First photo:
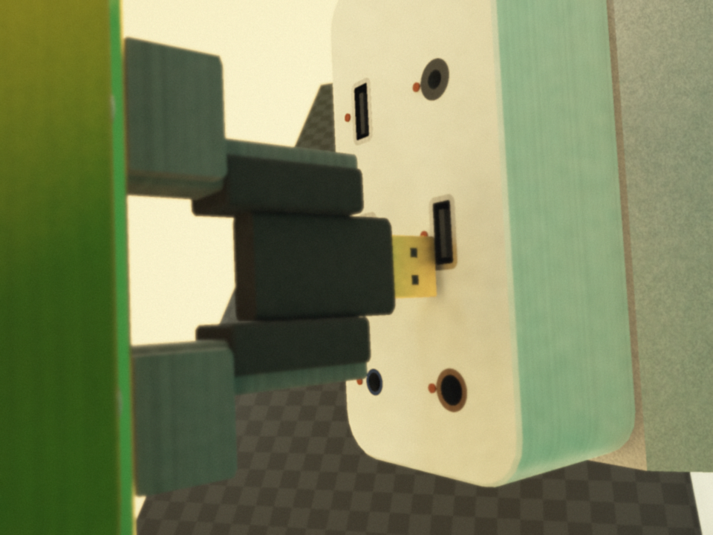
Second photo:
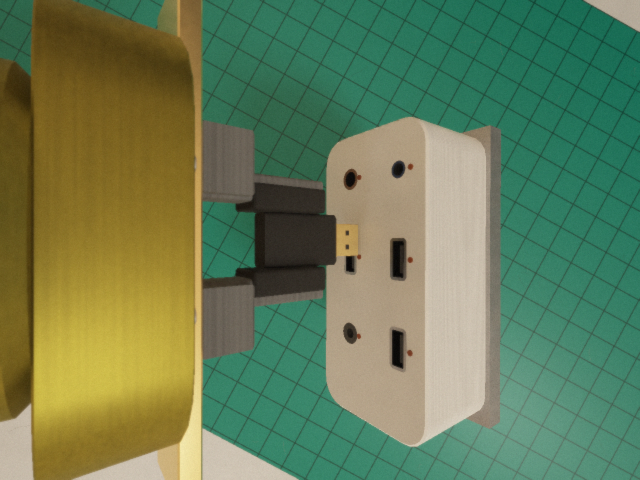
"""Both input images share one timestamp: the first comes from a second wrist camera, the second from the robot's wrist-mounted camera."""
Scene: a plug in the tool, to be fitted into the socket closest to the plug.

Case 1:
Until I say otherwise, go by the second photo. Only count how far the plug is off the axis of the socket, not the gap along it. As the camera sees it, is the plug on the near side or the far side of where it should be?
the near side
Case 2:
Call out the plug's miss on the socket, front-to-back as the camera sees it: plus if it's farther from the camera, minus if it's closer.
-4 mm
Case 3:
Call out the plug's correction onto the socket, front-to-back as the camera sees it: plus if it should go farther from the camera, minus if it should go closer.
+4 mm
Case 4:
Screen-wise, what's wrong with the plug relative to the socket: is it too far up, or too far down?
It's too far up on the screen.
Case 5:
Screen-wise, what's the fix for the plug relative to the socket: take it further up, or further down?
Take it further down on the screen.
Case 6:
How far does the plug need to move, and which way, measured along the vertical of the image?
6 mm toward the bottom
